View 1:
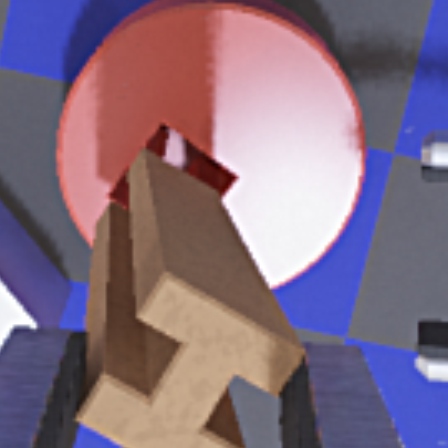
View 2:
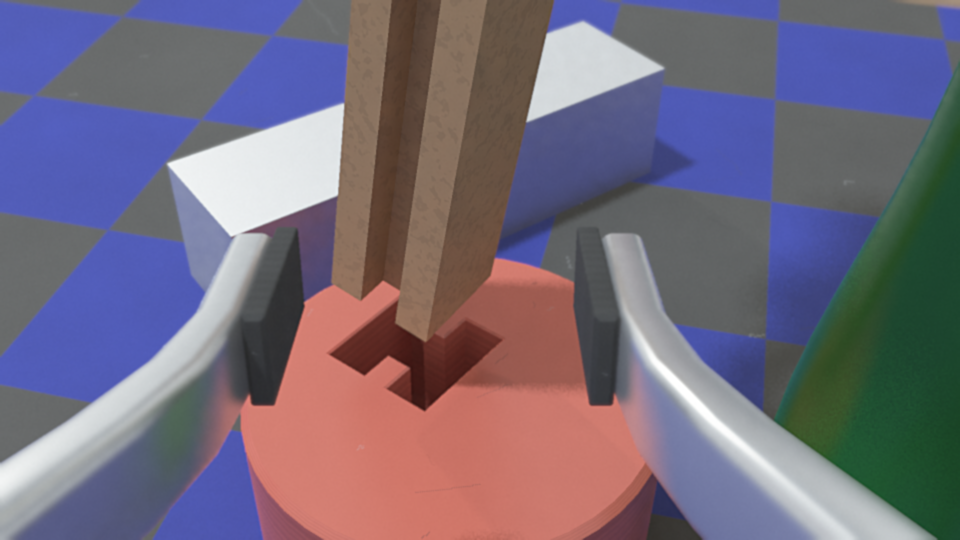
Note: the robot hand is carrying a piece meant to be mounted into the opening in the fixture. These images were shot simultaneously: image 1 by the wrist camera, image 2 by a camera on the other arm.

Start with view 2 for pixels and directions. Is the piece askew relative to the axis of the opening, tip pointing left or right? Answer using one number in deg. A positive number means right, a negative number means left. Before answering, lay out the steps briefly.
Tip at (412, 281)
50 mm back along its center line: (449, 39)
If it were straight, that would be at (401, 15)
The difference has a component of 46.1 px right
At about 7.09 px/mm, that's 46.1 / 7.09 = 6.5 mm
Its back end leans asin(6.5 / 50) = 7° that way, so its tip points left
So: -7

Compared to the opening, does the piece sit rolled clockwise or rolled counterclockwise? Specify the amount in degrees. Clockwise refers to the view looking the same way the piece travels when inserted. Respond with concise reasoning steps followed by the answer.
Across its tip, its midline runs from (369, 255) to (456, 308)
Matched to the opening, that would run from (372, 253) to (453, 310)
So it's rolled about 4° counterclockwise
So: 4° counterclockwise

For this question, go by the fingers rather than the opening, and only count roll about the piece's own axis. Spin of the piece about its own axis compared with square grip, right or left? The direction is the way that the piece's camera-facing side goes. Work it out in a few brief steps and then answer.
Across its tip, its midline runs from (369, 255) to (456, 308)
Square in the fingers, that would run from (359, 272) to (465, 291)
So it's rolled about 28° left
So: Left

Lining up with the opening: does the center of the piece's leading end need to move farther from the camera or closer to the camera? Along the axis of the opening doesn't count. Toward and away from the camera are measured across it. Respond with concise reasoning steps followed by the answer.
View 2: tip at (412, 281), opening at (416, 345)
View 1: tip at (157, 207), opening at (172, 186)
Let g be the gap along the axis, d the offset away from view 2's camera, and s the offset to the right in view 2
s ≈ -0.3 mm
In view 2 it looks 11.1 mm out along the axis: 0.72 g + 0.69 d = 11.1
In view 1 it looks -2.7 mm across the axis (right is positive): -0.97 d - 0.25 s = -2.7
Solving: g = 12.7 mm, d = 2.9 mm
So: Closer

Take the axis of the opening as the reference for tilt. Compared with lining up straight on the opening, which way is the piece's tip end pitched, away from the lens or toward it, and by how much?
Away from the lens, 7°

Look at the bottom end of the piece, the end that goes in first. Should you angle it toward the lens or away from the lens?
toward
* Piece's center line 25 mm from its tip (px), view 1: (162, 233)
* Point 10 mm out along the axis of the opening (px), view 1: (170, 200)
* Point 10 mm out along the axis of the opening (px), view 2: (415, 304)
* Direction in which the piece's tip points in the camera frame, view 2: [-0.15, 0.68, 0.71]
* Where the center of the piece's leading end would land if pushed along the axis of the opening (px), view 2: (414, 334)
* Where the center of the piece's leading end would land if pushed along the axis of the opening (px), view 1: (160, 189)
